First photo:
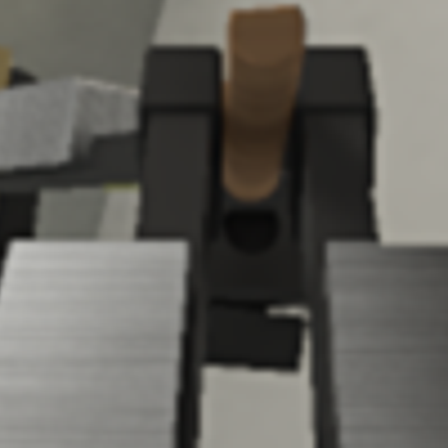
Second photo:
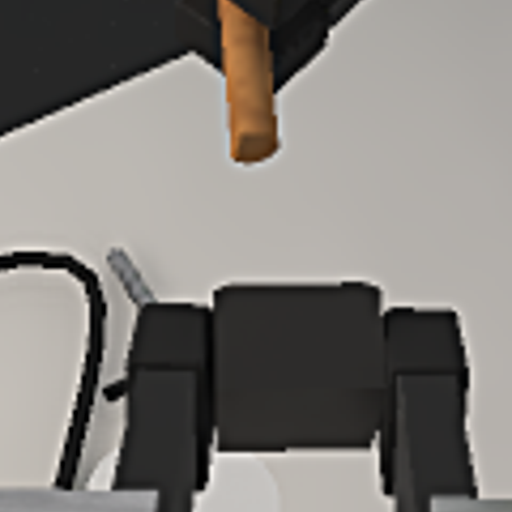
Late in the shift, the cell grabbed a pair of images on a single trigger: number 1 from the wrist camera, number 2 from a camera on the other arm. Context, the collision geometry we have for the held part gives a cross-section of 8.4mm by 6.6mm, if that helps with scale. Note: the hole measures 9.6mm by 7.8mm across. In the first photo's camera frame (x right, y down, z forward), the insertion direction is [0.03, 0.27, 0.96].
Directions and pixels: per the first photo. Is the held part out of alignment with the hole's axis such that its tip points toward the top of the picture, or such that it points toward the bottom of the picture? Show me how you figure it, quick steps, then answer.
Tip at (250, 172)
50 mm back along its center line: (261, 80)
If it were straight, that would be at (248, 94)
The difference has a component of 14.0 px toward the top of the picture
At about 8.33 px/mm, that's 14.0 / 8.33 = 1.7 mm
Its back end leans asin(1.7 / 50) = 2° that way, so its tip points toward the bottom of the picture
So: Down

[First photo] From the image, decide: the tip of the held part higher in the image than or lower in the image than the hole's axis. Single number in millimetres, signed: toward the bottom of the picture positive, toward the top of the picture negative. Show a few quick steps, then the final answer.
Tip at (250, 172), hole at (251, 226)
Gap along the axis ≈ 27.9 mm
Pushed straight in, it lands at (251, 203)
Its miss has a component of 22.7 px toward the top of the picture
Scale that way ≈ 5.94 px/mm
Offset = 22.7 / 5.94 = 3.8 mm
So: -3.8

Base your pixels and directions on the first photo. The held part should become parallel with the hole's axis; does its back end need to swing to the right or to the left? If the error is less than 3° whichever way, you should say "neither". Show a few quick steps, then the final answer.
Tip at (250, 172)
50 mm back along its center line: (261, 80)
If it were straight, that would be at (248, 94)
The difference has a component of 12.5 px to the right
At about 8.58 px/mm, that's 12.5 / 8.58 = 1.5 mm
Its back end leans asin(1.5 / 50) = 2° that way, so its tip points to the left
So: neither

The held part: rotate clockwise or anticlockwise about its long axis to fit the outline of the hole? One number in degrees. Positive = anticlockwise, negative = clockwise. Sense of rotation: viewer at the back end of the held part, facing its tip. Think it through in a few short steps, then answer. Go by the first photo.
Across its tip, its midline runs from (225, 175) to (275, 170)
Matched to the hole, that would run from (225, 171) to (275, 174)
So it's rolled about 9° anticlockwise
So: -9

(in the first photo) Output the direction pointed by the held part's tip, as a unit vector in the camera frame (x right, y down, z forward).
[0.00, 0.30, 0.95]

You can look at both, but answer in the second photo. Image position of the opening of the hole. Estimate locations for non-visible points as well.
(285, 316)

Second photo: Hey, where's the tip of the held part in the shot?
(251, 149)

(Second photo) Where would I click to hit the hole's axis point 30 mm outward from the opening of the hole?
(276, 137)

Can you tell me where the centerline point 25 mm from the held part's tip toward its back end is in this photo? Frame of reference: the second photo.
(240, 19)

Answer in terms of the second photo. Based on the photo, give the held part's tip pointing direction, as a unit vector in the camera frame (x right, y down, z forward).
[0.08, 0.87, -0.48]

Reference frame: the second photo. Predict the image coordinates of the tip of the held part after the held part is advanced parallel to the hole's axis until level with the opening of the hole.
(258, 315)
